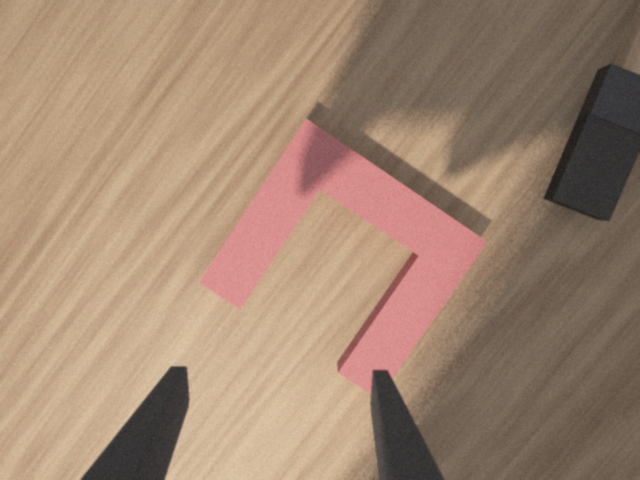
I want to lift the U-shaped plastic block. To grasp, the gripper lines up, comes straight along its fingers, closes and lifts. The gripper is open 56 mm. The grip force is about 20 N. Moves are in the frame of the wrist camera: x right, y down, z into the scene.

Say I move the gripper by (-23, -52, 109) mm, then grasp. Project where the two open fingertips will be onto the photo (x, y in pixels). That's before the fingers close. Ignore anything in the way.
(195, 223) and (305, 225)

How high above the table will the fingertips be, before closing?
8 mm

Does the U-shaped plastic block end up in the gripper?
Yes.
